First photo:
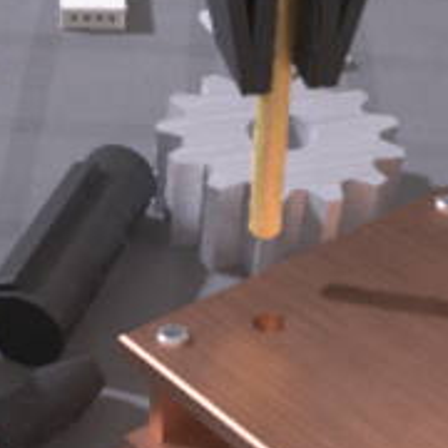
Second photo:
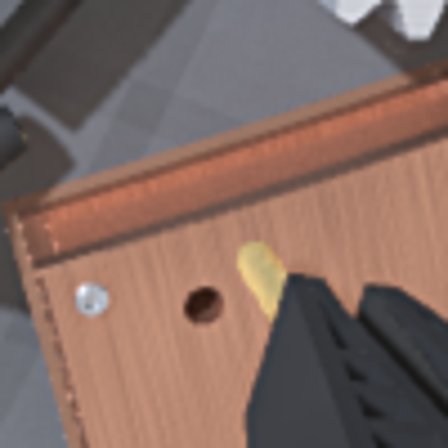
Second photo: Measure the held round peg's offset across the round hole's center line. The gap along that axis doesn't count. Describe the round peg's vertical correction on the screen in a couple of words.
Move it down

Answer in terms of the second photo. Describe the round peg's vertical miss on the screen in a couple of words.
Too far up

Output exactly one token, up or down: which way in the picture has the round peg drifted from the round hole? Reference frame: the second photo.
up

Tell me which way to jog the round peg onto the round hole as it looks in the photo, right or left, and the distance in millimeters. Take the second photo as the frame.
Left, 2.9 millimeters
